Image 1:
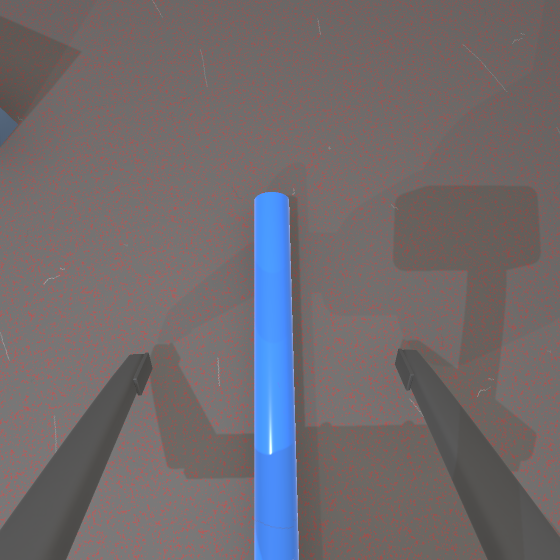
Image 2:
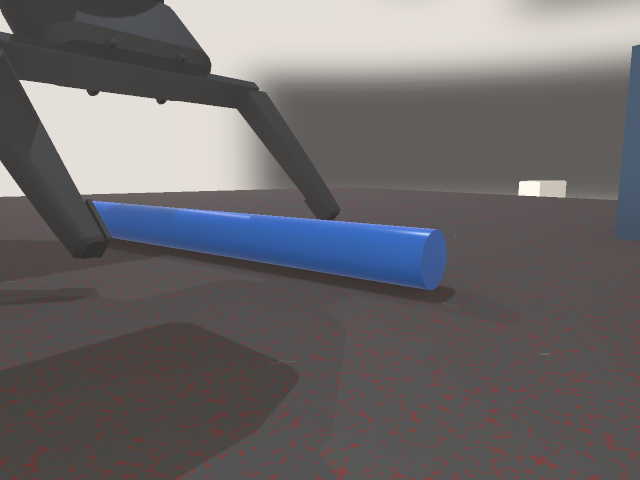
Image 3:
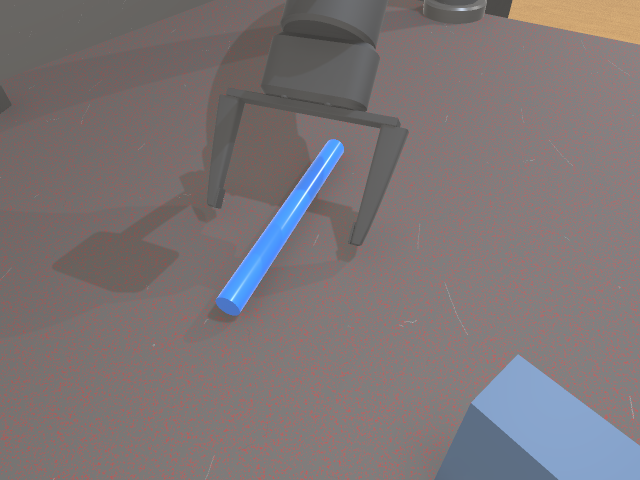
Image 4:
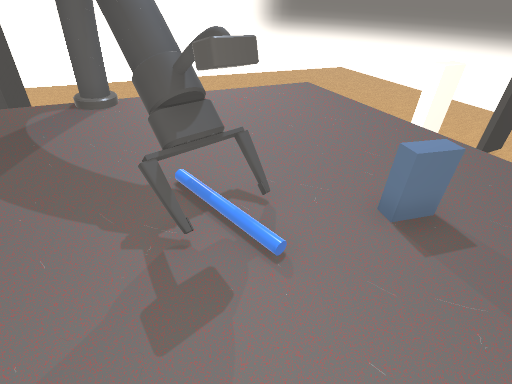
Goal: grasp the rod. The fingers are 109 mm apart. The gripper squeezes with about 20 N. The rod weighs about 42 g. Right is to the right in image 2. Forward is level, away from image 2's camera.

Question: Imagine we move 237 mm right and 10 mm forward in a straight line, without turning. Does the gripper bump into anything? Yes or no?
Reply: Yes
